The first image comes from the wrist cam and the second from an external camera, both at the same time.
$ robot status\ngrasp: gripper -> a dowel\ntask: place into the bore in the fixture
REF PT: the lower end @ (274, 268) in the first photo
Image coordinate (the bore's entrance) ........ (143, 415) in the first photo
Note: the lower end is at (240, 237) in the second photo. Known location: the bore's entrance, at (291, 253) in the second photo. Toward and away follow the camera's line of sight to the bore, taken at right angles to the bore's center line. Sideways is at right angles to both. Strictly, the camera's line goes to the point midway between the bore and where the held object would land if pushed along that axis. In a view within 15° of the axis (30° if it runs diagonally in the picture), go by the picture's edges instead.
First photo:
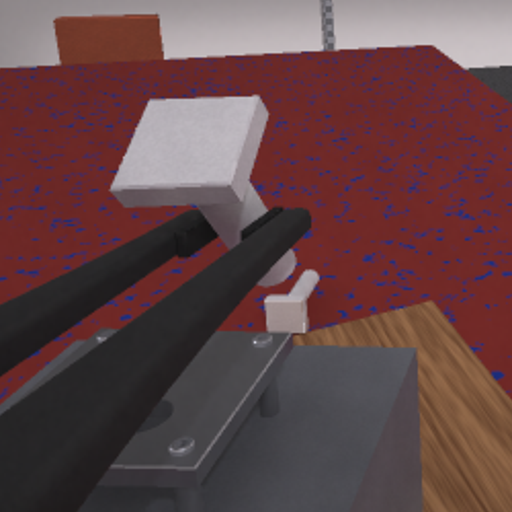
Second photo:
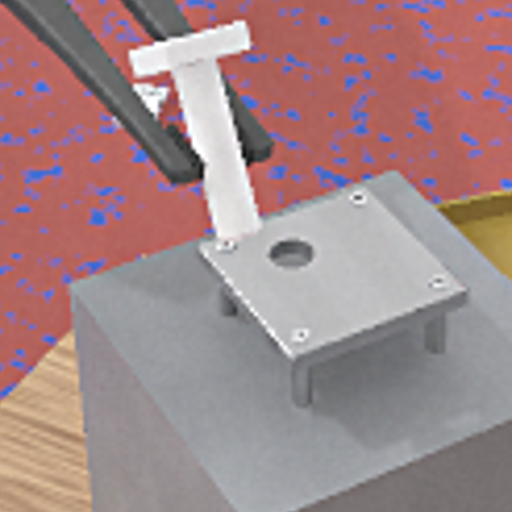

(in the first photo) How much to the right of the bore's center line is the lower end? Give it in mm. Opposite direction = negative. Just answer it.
29.9

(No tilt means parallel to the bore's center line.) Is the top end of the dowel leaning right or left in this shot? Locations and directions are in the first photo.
Left.

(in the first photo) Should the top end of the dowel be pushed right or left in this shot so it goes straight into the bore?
Right.

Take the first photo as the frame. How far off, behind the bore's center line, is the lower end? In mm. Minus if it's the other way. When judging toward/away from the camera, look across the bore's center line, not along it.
4.9

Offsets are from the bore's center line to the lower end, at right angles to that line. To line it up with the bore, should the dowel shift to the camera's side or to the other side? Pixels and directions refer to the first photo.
the camera's side

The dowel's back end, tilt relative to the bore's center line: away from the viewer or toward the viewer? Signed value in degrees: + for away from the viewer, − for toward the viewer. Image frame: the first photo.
-30
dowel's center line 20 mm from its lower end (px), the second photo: (219, 157)
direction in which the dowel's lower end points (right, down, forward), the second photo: [0.26, 0.96, 0.06]
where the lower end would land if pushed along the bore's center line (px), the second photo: (244, 325)
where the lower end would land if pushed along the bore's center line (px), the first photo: (283, 369)
